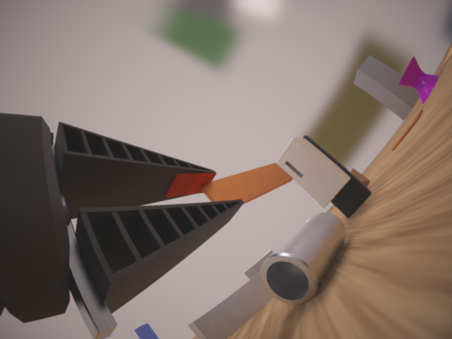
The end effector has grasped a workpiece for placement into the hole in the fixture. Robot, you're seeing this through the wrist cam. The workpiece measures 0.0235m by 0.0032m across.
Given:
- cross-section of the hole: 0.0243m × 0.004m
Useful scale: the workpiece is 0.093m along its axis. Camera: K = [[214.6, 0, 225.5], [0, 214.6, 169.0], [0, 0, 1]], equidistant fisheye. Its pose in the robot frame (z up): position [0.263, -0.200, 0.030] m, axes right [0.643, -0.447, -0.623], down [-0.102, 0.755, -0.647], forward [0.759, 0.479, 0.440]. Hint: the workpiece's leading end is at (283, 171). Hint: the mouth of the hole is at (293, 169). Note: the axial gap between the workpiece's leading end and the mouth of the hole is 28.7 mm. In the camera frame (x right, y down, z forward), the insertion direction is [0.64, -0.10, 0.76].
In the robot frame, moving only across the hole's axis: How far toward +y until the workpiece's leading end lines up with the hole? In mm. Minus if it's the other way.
1.3

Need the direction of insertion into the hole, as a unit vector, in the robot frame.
[1.00, 0.00, 0.00]

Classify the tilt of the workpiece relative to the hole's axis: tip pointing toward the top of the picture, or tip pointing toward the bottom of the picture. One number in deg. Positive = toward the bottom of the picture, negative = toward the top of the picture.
-3

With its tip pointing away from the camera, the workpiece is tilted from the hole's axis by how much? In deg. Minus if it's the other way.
-4

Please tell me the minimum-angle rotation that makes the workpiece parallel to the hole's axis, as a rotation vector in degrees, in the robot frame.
[0, 0, 5]

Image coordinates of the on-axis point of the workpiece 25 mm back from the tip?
(269, 176)

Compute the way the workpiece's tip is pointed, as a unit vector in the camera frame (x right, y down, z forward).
[0.68, -0.17, 0.71]

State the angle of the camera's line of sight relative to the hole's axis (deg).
23°

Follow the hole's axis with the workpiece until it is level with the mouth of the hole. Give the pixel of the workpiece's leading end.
(294, 168)
